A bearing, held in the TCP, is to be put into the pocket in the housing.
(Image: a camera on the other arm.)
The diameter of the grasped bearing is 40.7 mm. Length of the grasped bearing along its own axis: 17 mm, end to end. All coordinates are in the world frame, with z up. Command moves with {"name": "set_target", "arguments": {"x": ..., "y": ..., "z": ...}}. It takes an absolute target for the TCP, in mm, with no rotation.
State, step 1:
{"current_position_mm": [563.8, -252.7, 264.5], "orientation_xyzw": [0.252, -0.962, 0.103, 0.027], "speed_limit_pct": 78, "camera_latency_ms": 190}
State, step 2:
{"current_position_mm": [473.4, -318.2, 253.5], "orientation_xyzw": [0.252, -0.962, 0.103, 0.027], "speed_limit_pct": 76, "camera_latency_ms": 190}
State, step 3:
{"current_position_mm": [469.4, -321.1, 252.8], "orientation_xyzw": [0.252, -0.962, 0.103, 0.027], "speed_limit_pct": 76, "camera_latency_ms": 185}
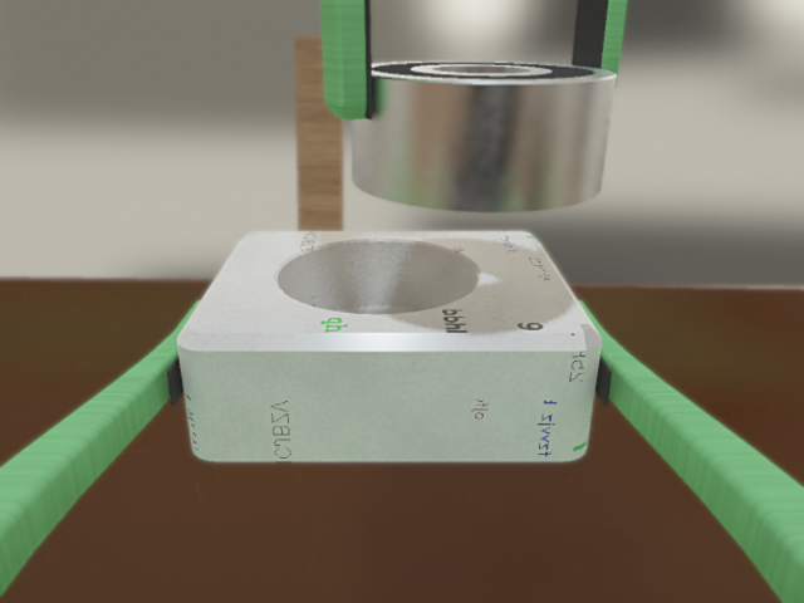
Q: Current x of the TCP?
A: 469.4

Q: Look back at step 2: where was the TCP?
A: [473.4, -318.2, 253.5]

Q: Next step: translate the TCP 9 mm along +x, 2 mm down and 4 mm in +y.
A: {"name": "set_target", "arguments": {"x": 478.4, "y": -317.1, "z": 250.8}}
